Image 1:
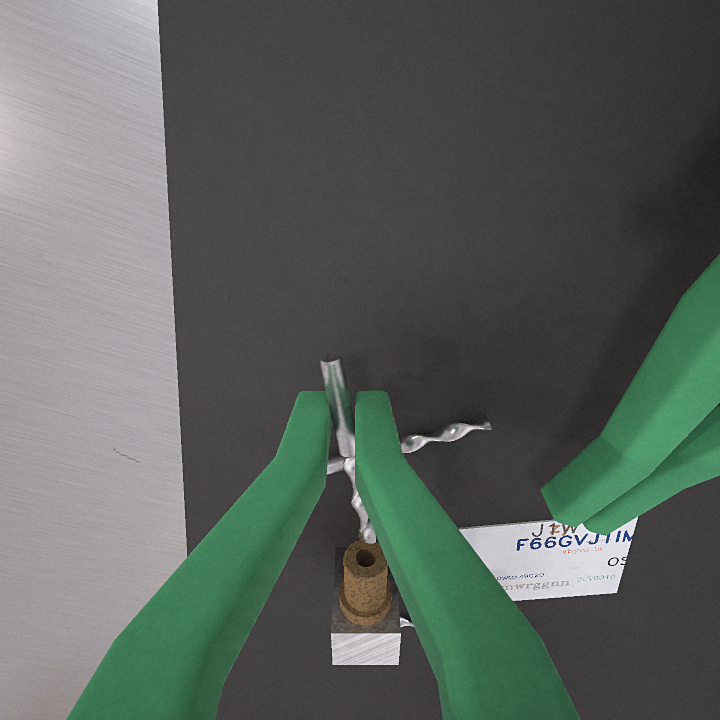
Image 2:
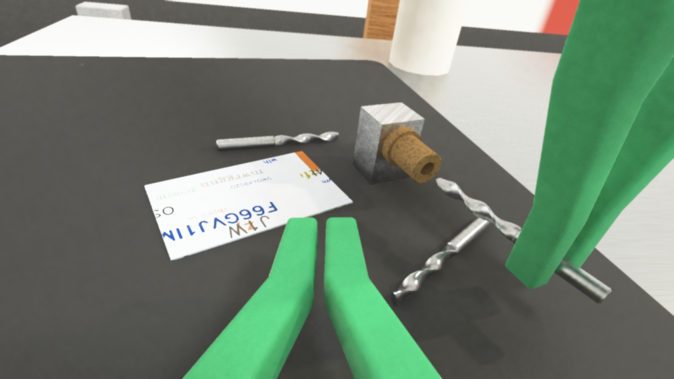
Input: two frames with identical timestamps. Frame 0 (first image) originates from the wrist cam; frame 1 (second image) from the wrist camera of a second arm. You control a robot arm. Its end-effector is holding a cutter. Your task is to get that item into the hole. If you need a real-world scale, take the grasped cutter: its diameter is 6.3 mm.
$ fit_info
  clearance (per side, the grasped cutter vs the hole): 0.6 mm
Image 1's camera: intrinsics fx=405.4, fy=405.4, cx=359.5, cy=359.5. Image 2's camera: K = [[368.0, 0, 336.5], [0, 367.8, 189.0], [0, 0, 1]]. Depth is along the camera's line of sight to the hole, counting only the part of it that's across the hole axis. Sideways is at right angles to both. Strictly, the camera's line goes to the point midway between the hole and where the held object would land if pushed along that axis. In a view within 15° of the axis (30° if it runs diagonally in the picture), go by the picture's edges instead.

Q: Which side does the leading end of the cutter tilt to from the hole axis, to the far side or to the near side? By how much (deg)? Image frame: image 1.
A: 0°
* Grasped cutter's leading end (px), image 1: (367,539)
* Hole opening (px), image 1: (365,557)
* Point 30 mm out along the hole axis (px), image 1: (366,498)
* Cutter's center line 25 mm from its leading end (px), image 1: (357,488)
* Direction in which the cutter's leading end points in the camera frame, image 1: [0.15, 0.87, 0.46]
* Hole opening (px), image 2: (427,169)
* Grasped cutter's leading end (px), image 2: (439,180)
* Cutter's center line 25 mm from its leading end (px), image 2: (484,212)
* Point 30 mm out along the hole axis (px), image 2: (471,207)
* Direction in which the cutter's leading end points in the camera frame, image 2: [-0.55, -0.53, 0.64]
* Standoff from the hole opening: 10 mm
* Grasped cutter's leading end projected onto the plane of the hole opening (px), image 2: (426,169)
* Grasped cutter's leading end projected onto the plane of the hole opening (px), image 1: (367,557)
